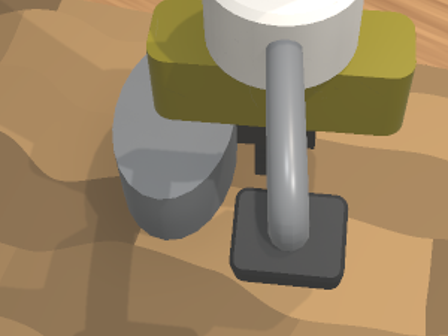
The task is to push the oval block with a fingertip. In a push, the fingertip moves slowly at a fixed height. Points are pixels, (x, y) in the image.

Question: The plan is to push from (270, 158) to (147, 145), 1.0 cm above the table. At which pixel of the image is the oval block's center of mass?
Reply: (177, 136)

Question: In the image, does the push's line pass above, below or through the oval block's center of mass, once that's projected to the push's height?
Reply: Through it

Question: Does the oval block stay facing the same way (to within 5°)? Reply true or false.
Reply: true
